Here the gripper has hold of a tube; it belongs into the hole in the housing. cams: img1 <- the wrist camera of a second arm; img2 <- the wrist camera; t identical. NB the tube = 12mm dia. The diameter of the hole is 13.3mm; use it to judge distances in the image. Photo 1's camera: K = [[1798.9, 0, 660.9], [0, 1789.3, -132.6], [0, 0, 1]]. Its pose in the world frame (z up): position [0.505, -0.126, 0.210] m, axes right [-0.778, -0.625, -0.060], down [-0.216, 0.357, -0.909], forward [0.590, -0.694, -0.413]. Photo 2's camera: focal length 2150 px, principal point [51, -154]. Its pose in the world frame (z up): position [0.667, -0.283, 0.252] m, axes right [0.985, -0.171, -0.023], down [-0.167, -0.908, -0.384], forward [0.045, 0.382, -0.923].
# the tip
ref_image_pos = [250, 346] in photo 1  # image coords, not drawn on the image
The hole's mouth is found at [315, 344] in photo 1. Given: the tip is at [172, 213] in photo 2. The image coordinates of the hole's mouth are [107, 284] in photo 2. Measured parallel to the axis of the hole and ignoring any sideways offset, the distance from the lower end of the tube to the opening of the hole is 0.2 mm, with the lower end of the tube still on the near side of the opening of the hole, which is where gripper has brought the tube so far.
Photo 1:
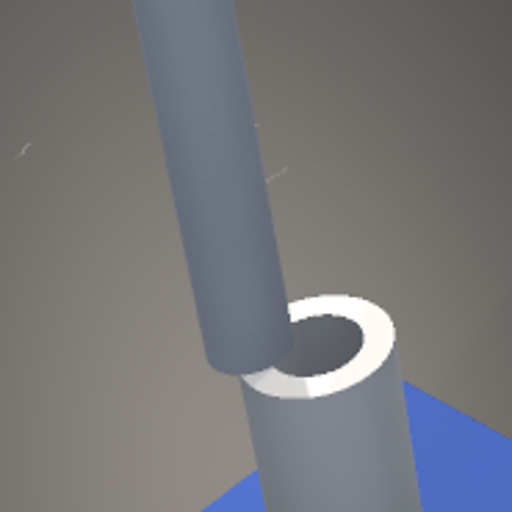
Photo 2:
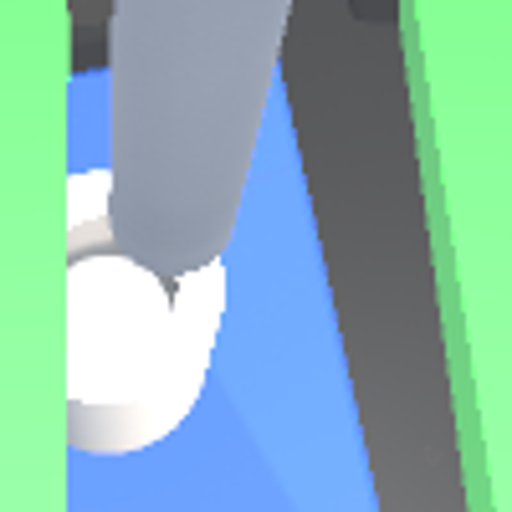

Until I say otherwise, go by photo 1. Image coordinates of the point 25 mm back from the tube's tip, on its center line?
[221, 196]

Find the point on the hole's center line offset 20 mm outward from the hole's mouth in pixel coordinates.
[294, 225]

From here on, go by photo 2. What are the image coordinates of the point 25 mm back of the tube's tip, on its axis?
[180, 145]

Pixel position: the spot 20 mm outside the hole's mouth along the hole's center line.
[108, 238]

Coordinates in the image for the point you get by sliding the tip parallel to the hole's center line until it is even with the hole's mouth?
[172, 213]

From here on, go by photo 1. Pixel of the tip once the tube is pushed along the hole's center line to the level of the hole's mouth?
[250, 347]

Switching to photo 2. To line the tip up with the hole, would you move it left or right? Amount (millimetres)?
6.2 mm left

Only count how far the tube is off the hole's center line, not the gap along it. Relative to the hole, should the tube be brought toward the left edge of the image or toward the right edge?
It should be brought toward the left edge.

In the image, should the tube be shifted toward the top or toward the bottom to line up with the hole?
Toward the bottom

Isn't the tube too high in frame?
Yes
